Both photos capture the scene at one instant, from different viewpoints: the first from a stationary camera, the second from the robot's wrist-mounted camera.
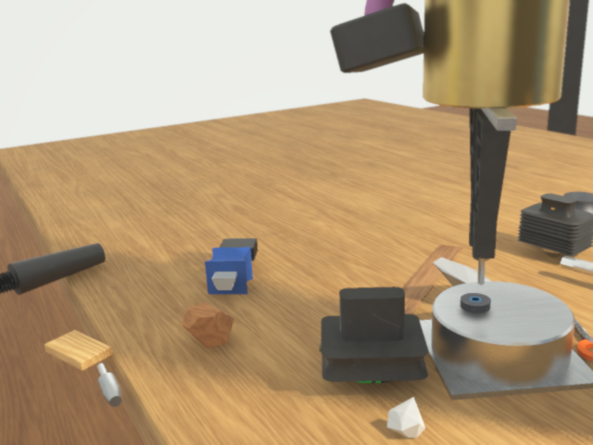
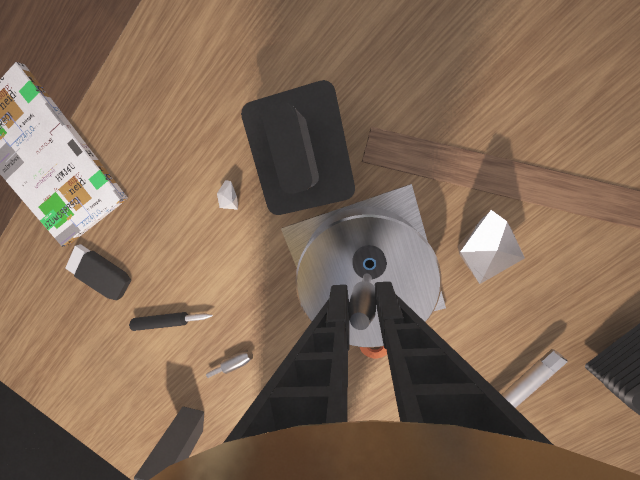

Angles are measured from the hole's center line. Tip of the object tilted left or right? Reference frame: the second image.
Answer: Right
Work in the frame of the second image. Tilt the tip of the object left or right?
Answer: Left
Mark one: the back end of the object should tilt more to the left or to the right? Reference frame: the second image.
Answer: right
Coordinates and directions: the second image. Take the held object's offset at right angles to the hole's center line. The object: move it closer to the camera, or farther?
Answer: Closer
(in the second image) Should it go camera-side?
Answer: Yes.
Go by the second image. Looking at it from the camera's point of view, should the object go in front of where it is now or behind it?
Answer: front
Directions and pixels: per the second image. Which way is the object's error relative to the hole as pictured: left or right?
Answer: Left
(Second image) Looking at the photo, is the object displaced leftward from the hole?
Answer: Yes
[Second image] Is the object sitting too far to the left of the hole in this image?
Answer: Yes
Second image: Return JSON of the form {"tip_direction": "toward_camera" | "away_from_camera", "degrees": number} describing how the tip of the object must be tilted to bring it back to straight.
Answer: {"tip_direction": "toward_camera", "degrees": 2.6}
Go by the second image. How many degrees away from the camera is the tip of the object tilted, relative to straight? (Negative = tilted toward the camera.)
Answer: 2.6°
